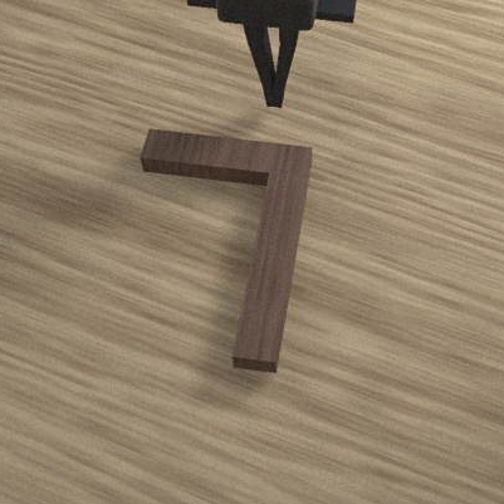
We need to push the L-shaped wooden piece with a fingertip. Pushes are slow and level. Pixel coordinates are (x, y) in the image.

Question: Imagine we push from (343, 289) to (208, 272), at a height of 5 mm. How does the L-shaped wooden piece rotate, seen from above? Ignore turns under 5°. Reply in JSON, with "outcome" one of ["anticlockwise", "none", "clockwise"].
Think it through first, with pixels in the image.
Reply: In the image, it goes mostly left.
The center of mass is at (250, 215).
The push's line passes below the center of mass.
Pushing left, below the center of mass, turns it clockwise.
Answer: {"outcome": "clockwise"}
